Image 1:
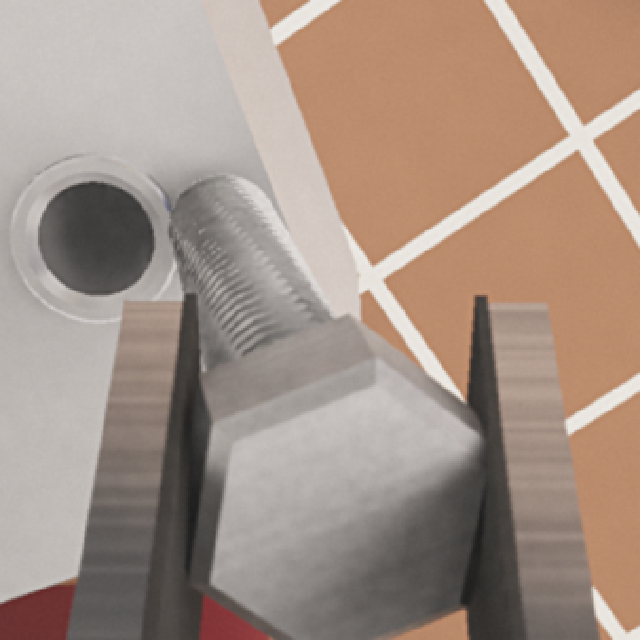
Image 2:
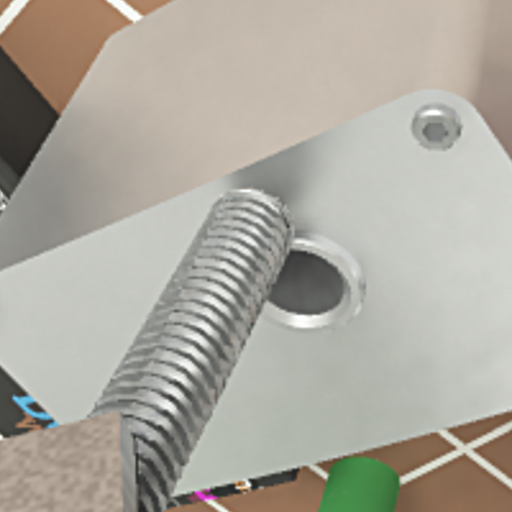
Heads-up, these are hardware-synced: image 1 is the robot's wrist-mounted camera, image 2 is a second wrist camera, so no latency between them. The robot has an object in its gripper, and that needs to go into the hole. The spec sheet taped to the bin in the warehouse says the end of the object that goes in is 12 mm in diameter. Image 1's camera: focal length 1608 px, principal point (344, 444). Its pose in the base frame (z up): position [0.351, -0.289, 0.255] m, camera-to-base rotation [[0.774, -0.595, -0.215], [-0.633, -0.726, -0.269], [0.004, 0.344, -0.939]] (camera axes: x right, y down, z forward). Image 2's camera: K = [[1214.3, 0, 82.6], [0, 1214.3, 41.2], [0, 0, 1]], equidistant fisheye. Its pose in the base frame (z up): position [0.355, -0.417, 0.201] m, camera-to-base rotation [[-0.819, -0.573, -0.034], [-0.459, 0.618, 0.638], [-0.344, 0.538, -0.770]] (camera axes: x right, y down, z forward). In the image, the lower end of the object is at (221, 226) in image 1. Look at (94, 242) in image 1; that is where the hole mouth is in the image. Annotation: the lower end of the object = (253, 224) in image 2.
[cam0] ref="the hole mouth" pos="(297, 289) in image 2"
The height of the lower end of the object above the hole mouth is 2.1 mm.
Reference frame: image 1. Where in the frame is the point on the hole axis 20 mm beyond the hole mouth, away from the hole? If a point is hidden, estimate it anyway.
(65, 288)
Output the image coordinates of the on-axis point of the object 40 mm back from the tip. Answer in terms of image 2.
(153, 412)
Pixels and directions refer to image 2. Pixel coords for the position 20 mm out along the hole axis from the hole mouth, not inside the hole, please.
(263, 394)
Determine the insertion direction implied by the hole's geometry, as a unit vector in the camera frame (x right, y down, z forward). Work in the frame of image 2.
[0.34, -0.54, 0.77]
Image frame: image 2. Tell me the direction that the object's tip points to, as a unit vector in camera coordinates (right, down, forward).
[0.38, -0.39, 0.84]
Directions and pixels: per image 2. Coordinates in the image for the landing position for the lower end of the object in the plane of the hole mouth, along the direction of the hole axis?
(256, 214)
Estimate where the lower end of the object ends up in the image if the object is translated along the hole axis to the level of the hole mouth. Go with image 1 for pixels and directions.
(222, 222)
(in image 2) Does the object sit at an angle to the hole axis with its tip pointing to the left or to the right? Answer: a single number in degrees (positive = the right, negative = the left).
4
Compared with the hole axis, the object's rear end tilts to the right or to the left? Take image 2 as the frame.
left
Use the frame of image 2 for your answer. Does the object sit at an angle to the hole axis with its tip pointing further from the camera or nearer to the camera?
further
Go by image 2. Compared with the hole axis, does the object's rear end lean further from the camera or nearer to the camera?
nearer
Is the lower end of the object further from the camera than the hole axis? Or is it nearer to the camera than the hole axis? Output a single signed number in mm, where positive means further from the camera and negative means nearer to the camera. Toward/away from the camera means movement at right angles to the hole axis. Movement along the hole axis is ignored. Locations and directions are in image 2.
-11.3
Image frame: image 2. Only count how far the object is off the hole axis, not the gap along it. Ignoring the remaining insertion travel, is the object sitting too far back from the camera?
No.
